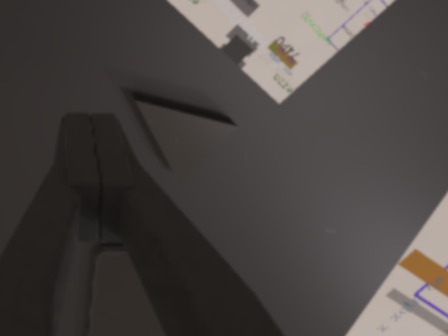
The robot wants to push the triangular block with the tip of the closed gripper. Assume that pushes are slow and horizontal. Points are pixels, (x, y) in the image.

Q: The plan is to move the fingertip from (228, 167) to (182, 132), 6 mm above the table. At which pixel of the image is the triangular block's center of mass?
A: (181, 132)

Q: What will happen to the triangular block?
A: It slides along with almost no turn.
